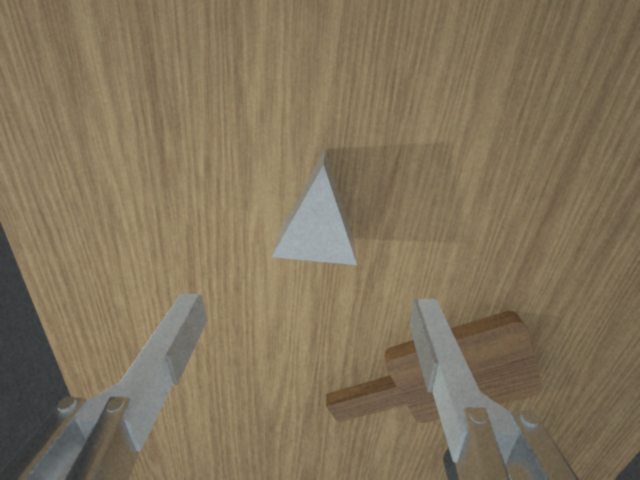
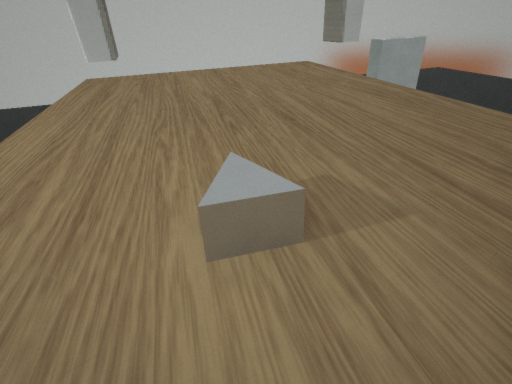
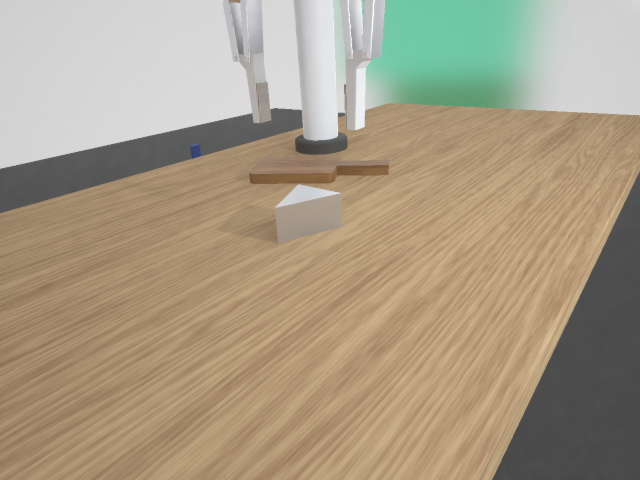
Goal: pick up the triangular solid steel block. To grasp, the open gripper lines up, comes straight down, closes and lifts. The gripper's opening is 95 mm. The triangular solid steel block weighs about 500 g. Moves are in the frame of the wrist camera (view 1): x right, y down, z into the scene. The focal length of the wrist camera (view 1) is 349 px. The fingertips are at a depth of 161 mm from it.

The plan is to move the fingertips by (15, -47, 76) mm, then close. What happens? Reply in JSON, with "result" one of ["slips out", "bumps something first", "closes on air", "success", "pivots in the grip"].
{"result": "success"}
